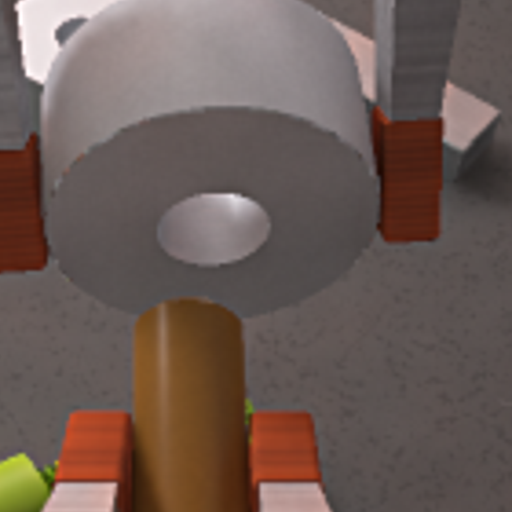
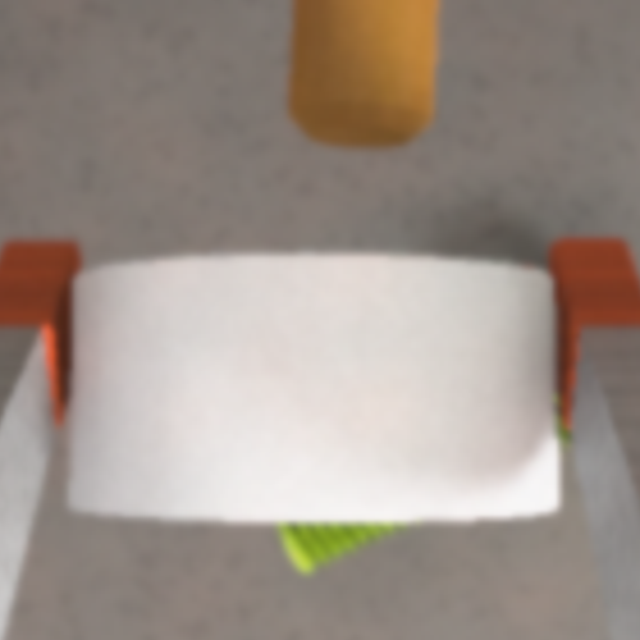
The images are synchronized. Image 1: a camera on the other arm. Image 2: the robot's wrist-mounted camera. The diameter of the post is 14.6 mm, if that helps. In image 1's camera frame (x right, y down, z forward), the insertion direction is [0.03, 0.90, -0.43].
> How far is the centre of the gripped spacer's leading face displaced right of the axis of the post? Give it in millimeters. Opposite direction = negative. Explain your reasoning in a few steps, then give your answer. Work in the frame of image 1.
Leading end at [213, 230], post at [188, 319]
Gap along the axis ≈ 14.5 mm
Pushed straight on, it lands at [216, 318]
Its miss has a component of 27.8 px right
Scale that way ≈ 7.53 px/mm
Offset = 27.8 / 7.53 = 3.7 mm
Answer: 3.7

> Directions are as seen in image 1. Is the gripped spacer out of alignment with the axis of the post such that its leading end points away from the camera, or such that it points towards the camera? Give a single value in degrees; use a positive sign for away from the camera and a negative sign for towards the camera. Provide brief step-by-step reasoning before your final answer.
Leading end at [213, 230]
20 mm back along its center line: [203, 120]
If it were straight, that would be at [210, 120]
The difference has a component of 0.3 px towards the camera
At about 4.93 px/mm, that's 0.3 / 4.93 = 0.1 mm
Its tail end leans asin(0.1 / 20) = 0° that way
Answer: 0

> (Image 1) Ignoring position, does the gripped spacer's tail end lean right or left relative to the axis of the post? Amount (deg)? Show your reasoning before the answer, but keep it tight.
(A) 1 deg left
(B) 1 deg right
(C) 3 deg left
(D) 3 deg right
Leading end at [213, 230]
20 mm back along its center line: [203, 120]
If it were straight, that would be at [210, 120]
The difference has a component of 6.9 px left
At about 6.83 px/mm, that's 6.9 / 6.83 = 1.0 mm
Its tail end leans asin(1.0 / 20) = 3° that way, so its leading end points right
Answer: C

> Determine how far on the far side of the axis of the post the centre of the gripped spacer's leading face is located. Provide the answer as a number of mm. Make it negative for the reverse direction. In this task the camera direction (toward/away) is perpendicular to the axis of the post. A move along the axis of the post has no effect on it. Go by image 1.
0.0
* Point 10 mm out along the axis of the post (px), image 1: [187, 257]
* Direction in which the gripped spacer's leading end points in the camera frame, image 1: [0.08, 0.90, -0.43]
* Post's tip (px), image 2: [358, 138]
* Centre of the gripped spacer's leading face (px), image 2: [314, 281]
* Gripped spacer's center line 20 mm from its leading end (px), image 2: [313, 486]
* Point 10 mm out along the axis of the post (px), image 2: [353, 237]
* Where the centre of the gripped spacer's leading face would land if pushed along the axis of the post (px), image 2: [321, 136]

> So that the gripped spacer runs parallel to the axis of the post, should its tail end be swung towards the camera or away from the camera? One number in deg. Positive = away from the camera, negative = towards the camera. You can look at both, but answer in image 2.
0
